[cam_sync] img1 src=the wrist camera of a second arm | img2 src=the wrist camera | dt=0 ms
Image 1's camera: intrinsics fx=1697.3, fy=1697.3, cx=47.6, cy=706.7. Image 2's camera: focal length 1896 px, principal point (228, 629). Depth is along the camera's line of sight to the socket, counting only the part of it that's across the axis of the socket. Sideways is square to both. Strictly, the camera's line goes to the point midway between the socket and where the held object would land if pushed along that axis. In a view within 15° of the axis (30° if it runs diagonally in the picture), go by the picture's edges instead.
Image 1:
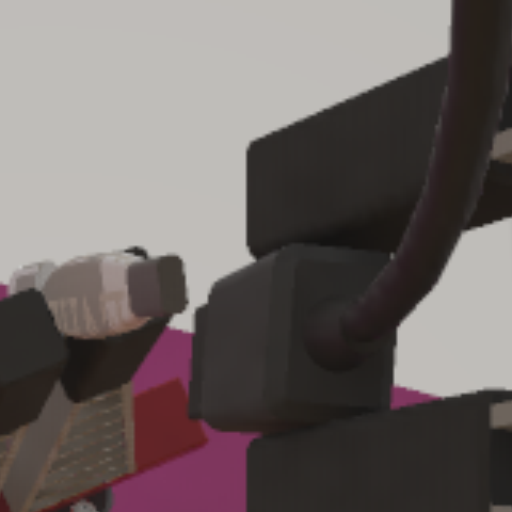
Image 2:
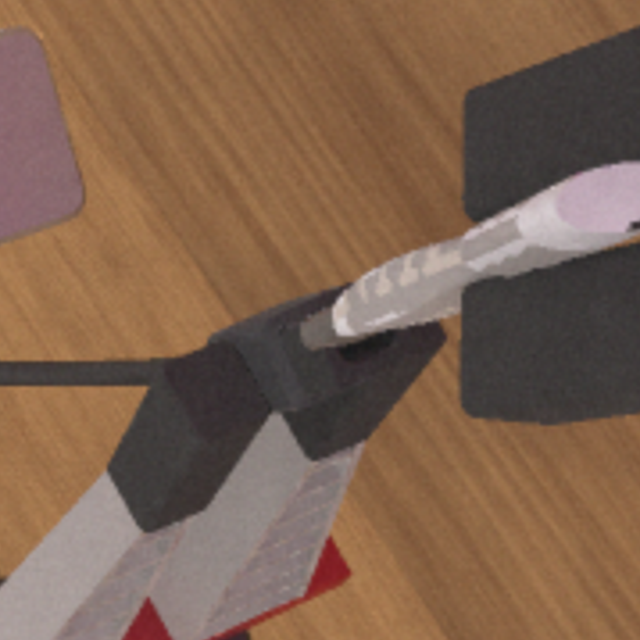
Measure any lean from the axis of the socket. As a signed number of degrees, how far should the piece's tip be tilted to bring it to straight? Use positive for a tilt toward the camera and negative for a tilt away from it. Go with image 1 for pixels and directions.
+2°
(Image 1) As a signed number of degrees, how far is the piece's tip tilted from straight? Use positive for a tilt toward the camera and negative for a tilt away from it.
-2°
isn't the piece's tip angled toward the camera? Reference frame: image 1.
no
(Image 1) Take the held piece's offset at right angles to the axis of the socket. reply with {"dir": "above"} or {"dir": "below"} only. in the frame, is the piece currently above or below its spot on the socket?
{"dir": "above"}
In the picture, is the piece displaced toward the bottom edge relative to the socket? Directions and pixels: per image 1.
No
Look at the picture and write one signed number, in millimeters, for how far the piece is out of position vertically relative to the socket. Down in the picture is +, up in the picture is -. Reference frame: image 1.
-9.5 mm
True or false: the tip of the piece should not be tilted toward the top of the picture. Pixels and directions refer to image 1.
False
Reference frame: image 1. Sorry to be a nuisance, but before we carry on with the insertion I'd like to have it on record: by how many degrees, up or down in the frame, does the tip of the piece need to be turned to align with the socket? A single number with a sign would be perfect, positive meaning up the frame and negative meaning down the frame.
+6°
